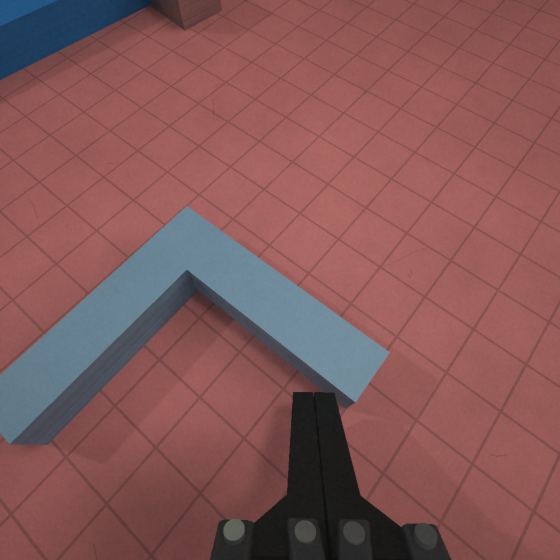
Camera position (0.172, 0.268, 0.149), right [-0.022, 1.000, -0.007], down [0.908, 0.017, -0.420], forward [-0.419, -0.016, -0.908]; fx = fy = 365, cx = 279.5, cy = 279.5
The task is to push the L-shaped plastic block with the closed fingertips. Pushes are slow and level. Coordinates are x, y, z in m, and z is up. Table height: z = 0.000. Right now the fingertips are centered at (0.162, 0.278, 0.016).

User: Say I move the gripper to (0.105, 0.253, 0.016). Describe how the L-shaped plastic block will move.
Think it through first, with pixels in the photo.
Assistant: The push goes from (312, 414) to (248, 265).
In the photo, it goes mostly up.
The center of mass is at (192, 317). Projected to the push's height, it's at (189, 312).
The push's line passes right of the center of mass.
Pushing up, right of the center of mass, turns it counterclockwise.
Answer: It slides, and turns counterclockwise by about 30° (seen from above).

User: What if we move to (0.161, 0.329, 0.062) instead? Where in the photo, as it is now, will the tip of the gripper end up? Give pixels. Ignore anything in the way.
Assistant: (550, 399)

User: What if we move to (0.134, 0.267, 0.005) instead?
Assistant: (281, 344)
